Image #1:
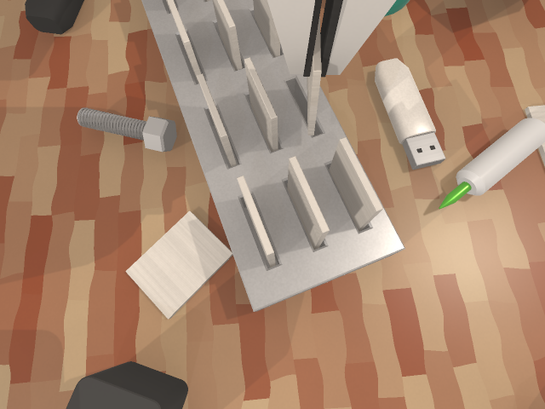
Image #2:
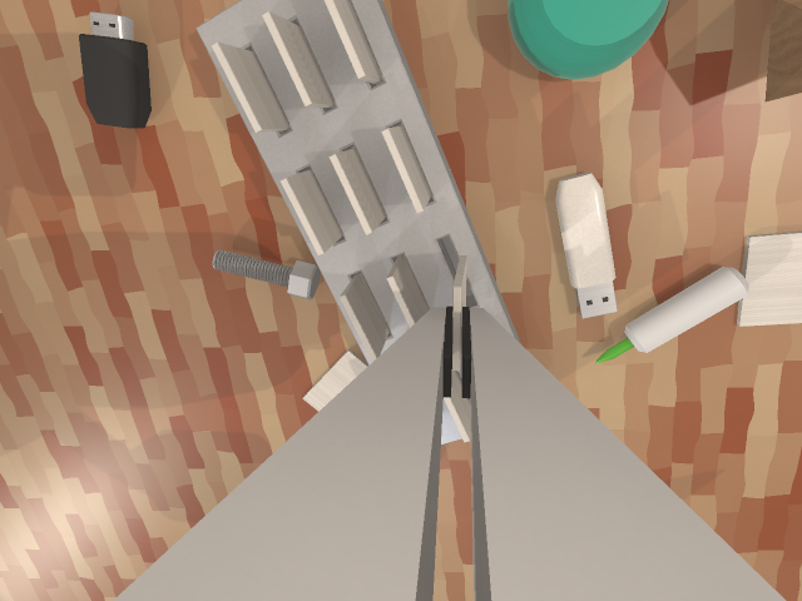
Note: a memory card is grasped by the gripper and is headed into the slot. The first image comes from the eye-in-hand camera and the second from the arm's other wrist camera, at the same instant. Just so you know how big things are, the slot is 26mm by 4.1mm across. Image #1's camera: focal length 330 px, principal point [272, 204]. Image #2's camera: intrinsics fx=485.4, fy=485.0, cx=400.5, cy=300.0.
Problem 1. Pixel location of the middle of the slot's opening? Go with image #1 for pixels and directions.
[303, 105]
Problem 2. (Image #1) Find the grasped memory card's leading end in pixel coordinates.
[310, 105]
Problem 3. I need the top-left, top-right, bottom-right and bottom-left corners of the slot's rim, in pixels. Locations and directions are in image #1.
[285, 80], [295, 76], [323, 132], [312, 135]
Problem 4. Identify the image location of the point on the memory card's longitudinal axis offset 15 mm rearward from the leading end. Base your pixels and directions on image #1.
[312, 77]
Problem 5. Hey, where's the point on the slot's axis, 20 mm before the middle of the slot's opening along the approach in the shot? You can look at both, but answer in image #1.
[307, 68]
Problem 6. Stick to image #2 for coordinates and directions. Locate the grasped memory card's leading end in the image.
[462, 291]
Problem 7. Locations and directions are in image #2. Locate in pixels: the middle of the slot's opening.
[457, 273]
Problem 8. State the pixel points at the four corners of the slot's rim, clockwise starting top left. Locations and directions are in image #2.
[436, 240], [448, 236], [477, 305], [466, 309]
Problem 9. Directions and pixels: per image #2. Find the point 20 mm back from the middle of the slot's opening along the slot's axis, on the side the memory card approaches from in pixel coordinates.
[455, 294]
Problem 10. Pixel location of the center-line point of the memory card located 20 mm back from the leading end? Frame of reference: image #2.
[459, 313]
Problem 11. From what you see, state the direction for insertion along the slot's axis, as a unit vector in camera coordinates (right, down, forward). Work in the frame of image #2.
[0.14, -0.36, 0.92]
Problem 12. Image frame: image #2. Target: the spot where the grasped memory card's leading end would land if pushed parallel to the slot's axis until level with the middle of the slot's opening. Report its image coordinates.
[463, 285]
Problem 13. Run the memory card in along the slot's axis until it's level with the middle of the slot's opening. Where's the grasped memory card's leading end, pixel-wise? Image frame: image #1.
[309, 114]
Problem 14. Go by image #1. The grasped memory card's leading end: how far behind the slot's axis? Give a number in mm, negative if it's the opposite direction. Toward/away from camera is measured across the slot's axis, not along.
-4
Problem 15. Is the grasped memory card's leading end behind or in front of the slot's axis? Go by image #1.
In front
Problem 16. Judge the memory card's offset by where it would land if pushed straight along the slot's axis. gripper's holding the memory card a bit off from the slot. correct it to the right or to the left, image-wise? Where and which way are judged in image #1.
to the left
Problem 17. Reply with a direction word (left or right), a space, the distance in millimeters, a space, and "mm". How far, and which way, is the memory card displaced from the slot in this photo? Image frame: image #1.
right 2 mm
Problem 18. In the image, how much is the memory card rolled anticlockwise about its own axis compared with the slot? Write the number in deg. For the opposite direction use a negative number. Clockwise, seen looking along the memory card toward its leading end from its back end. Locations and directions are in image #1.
-23
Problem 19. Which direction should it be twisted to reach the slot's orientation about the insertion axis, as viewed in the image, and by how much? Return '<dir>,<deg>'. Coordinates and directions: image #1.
counterclockwise,23
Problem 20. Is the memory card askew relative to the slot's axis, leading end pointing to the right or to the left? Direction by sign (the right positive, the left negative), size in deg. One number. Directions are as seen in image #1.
2
